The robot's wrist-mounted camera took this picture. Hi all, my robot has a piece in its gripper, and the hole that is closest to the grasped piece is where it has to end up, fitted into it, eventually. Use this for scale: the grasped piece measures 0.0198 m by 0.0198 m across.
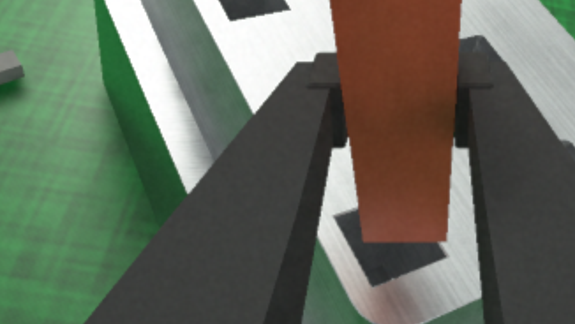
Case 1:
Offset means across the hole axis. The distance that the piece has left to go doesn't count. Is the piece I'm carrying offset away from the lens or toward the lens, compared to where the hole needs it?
It's offset toward the lens.
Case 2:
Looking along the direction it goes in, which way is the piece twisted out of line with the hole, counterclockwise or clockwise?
It's twisted 29° clockwise out of line.
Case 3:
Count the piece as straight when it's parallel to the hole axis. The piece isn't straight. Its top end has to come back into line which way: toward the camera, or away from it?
away
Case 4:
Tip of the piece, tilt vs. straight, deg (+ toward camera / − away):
-11°
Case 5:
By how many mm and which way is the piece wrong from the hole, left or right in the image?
1.1 mm right
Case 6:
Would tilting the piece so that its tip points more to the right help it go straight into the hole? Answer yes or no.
no
